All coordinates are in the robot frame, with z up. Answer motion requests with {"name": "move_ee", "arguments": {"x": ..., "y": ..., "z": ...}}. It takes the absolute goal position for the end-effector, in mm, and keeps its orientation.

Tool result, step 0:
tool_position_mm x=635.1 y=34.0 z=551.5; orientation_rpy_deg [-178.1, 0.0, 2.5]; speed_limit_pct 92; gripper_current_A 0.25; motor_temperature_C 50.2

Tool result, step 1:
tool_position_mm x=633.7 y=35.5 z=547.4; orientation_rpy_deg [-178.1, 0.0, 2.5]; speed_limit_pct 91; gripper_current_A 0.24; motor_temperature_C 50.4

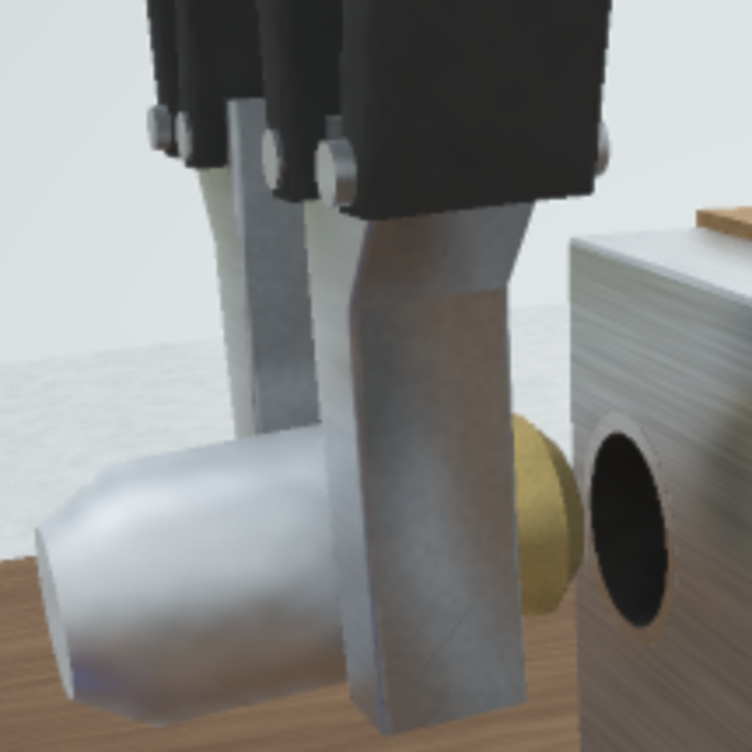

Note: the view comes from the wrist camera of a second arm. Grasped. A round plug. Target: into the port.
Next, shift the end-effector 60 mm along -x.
{"name": "move_ee", "arguments": {"x": 573.7, "y": 35.5, "z": 547.4}}
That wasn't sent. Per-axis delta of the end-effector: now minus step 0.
x=-1.4 y=1.5 z=-4.1
